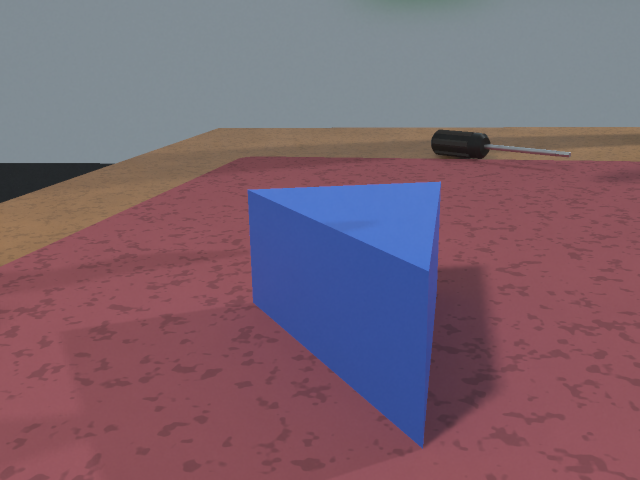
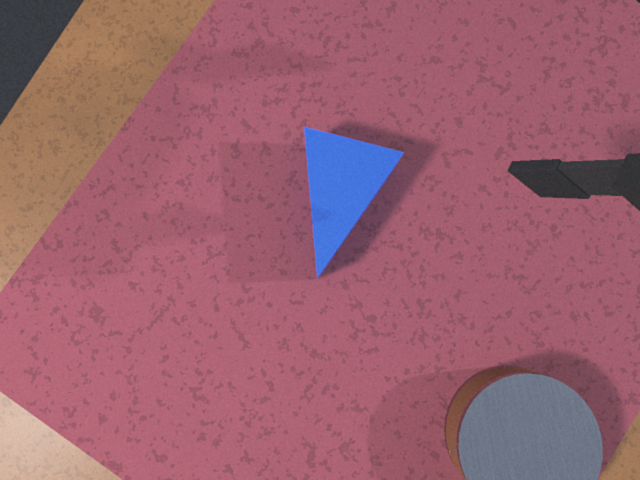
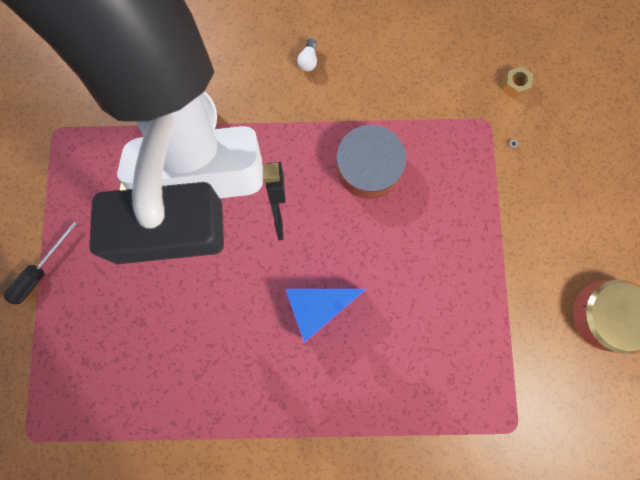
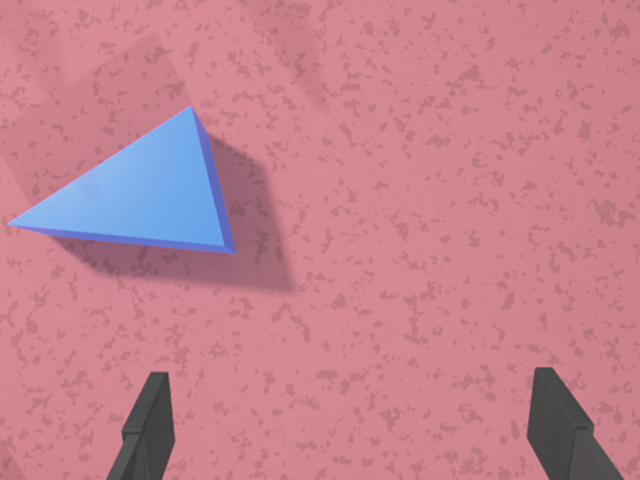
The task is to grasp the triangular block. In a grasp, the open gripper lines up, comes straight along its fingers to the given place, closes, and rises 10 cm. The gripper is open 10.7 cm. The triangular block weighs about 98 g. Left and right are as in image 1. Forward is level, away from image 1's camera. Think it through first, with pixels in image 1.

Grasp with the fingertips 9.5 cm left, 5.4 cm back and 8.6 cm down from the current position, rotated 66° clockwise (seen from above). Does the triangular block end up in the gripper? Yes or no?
Open fingertips: (169, 255) and (483, 223)
Their height above the table: 2.3 cm
Way in: clear.
The fingers overlap it by 2.3 cm from their tips.
Width at the pads: 6.3 cm
Once gripped, the pads press on it head-on.
Weight: about 98 g
Center of mass: (364, 270)
The pads can hold that.
Answer: Yes
